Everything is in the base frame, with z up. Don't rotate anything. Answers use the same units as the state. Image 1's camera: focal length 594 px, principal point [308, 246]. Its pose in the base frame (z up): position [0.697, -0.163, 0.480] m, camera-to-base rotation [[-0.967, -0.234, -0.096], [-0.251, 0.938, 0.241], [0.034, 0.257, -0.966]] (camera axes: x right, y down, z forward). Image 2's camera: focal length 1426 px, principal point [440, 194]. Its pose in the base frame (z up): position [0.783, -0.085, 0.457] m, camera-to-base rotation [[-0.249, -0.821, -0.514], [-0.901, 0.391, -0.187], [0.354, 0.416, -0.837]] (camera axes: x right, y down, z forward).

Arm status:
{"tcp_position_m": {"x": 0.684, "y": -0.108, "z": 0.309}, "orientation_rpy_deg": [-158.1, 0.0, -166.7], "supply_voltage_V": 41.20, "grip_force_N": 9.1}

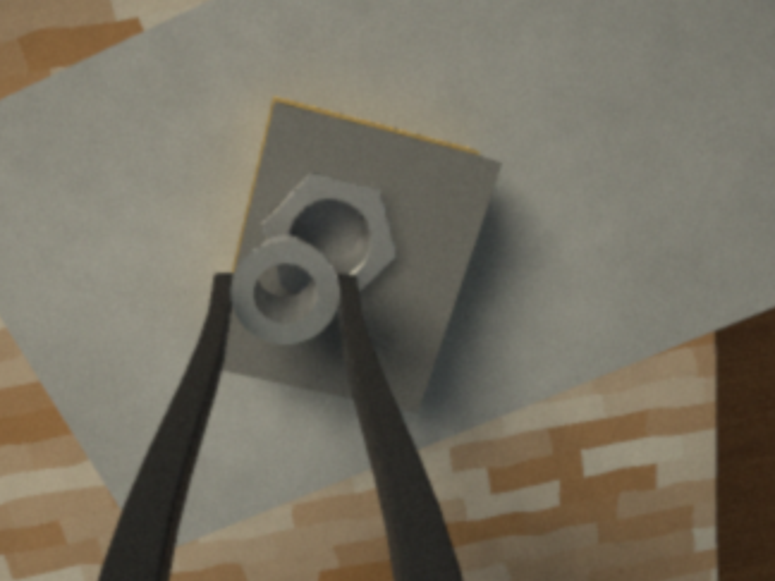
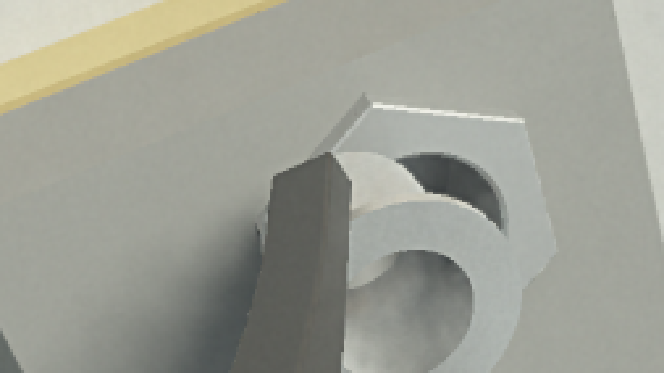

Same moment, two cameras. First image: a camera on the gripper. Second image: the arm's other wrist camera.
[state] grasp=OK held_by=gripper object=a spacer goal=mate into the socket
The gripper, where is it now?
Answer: {"x": 0.684, "y": -0.108, "z": 0.309}

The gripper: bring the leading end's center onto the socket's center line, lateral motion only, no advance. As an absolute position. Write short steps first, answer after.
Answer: Now at {"x": 0.684, "y": -0.108, "z": 0.309}
Move by {"x": -0.013, "y": -0.011, "z": 0.000}
x: 0.684 - 0.013 = 0.671
y: -0.108 - 0.011 = -0.119
z: 0.309 + 0.000 = 0.309
Answer: {"x": 0.671, "y": -0.119, "z": 0.309}

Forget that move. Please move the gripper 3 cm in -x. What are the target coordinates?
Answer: {"x": 0.654, "y": -0.108, "z": 0.309}
